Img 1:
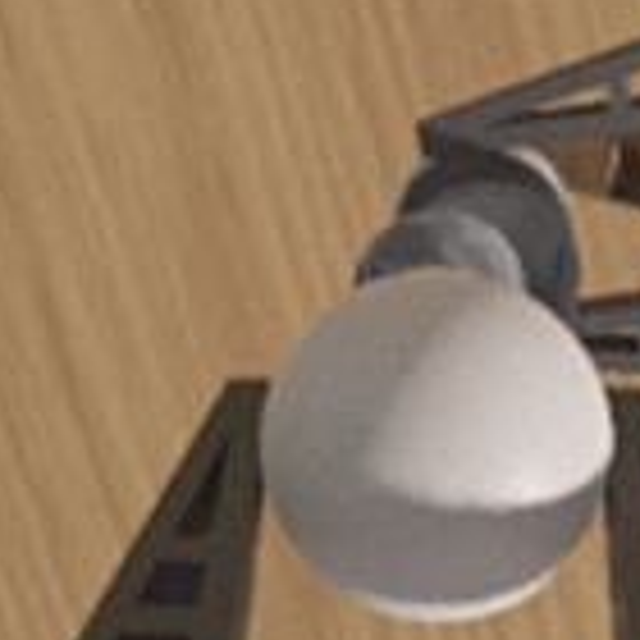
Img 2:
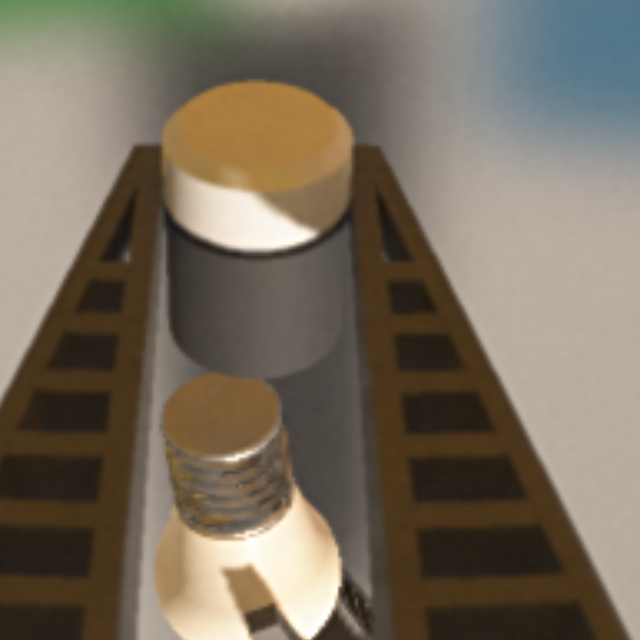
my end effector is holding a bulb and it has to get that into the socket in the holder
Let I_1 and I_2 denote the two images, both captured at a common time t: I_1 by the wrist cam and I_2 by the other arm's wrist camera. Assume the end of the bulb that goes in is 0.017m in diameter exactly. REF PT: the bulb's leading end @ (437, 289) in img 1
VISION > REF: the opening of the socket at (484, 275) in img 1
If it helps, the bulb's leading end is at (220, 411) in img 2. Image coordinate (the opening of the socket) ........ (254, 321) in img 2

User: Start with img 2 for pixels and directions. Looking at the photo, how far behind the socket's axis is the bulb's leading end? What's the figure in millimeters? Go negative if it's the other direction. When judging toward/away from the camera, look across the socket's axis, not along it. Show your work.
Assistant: Img 2: leading end at (220, 411), socket at (254, 321)
Img 1: leading end at (437, 289), socket at (484, 275)
Let g be the gap along the axis, d the offset away from img 2's camera, and s the offset to the right in img 2
s ≈ -4.3 mm
In img 2 it looks 12.1 mm out along the axis: 0.75 g - 0.66 d - 0.01 s = 12.1
In img 1 it looks -4.7 mm across the axis (right is positive): -1.0 d + 0.07 s = -4.7
Solving: g = 19.9 mm, d = 4.4 mm
So: 4.4
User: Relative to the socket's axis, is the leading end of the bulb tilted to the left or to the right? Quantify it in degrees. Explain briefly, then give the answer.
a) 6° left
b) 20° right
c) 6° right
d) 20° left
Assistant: Leading end at (220, 411)
30 mm back along its center line: (243, 551)
If it were straight, that would be at (221, 553)
The difference has a component of 21.9 px to the right
At about 6.8 px/mm, that's 21.9 / 6.8 = 3.2 mm
Its rear end leans asin(3.2 / 30) = 6° that way, so its leading end points to the left
So: a
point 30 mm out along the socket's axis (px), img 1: (490, 355)
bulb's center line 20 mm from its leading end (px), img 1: (436, 371)
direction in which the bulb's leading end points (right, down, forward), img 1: [0.02, -0.37, 0.93]
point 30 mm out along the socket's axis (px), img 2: (252, 487)
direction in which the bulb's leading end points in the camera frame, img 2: [-0.10, -0.84, -0.53]
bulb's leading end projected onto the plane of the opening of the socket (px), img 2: (219, 298)
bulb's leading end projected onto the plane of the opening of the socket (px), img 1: (438, 242)
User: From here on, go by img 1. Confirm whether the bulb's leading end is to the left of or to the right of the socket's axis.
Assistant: left
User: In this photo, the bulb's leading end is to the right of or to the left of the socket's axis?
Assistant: left
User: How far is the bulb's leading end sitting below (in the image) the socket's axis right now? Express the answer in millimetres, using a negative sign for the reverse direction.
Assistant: -3.6
